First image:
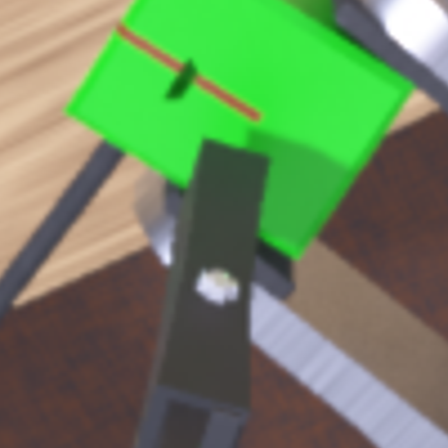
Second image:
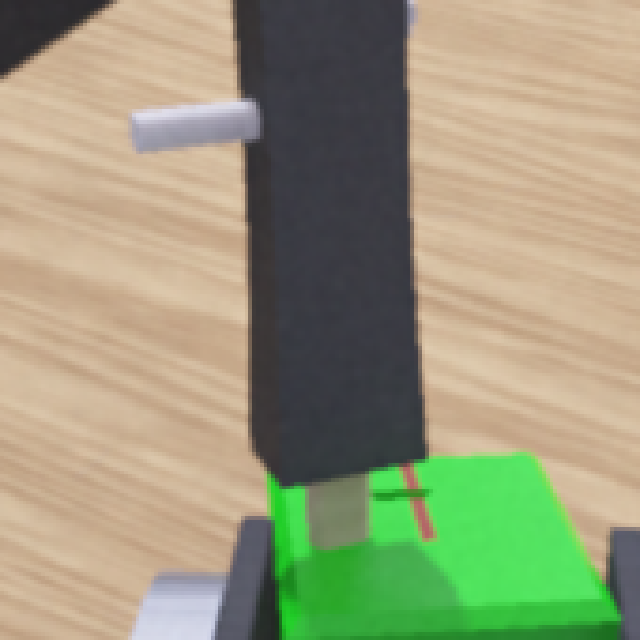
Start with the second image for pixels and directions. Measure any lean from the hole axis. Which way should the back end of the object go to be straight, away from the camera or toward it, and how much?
Away from the camera, 4 degrees.
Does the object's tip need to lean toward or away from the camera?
It needs to lean toward the camera.
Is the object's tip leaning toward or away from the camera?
It's leaning away from the camera.
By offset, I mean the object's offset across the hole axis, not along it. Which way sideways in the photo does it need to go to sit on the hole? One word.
right
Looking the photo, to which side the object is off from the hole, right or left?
Left
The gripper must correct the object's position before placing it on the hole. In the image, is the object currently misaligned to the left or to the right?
To the left
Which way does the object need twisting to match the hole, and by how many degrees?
Clockwise, 15°
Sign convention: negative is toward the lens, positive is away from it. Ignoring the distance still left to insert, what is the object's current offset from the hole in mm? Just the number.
-8
